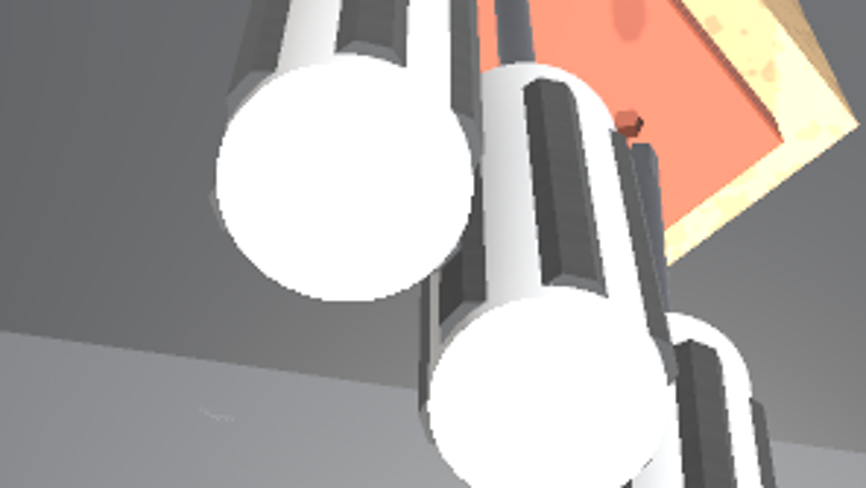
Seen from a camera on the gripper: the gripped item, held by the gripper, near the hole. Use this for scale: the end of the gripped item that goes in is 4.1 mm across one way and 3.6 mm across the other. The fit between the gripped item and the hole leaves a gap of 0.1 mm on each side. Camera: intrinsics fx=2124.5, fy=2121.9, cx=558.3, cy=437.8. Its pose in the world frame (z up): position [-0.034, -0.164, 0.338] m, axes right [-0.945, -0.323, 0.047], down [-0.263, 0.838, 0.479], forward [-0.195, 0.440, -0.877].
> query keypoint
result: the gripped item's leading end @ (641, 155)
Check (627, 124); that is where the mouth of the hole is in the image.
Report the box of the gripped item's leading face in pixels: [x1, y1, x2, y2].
[625, 142, 656, 168]
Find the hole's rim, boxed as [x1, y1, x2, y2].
[611, 109, 643, 139]
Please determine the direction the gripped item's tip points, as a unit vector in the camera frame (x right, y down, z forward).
[0.01, -0.50, 0.87]
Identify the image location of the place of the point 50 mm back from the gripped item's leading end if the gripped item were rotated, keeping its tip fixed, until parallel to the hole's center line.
(680, 329)
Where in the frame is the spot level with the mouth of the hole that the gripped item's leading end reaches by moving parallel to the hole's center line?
(637, 136)
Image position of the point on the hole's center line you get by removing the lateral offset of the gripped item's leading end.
(631, 142)
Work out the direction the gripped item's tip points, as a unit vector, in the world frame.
[-0.04, -0.04, -1.00]
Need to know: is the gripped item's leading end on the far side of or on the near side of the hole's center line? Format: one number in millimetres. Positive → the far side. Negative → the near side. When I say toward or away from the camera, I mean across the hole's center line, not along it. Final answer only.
1.9
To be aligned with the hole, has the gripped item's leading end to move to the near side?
yes
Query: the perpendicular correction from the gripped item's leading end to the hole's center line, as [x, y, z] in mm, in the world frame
[1.7, -1.2, 0.0]
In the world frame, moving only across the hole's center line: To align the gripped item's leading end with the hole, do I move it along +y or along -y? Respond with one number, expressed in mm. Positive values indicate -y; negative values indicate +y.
1.2
